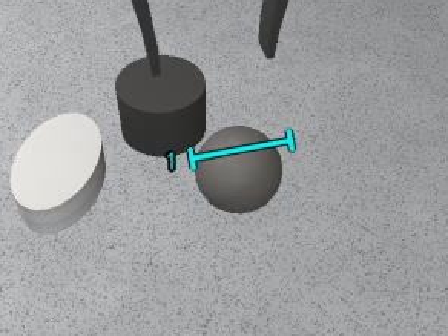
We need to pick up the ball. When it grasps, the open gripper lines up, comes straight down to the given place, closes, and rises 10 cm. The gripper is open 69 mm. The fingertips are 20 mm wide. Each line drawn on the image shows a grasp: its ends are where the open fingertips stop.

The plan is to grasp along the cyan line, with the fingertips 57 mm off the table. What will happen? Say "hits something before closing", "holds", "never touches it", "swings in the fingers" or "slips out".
slips out
